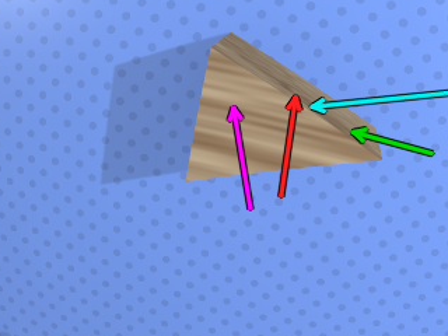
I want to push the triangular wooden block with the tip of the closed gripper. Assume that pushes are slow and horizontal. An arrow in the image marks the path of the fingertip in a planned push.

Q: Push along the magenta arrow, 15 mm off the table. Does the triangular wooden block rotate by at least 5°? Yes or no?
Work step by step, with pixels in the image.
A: The push goes from (250, 208) to (233, 108).
In the image, it goes mostly up.
The center of mass is at (265, 114). Projected to the push's height, it's at (267, 110).
The push's line passes left of the center of mass.
Pushing up, left of the center of mass, turns it clockwise.
Answer: Yes
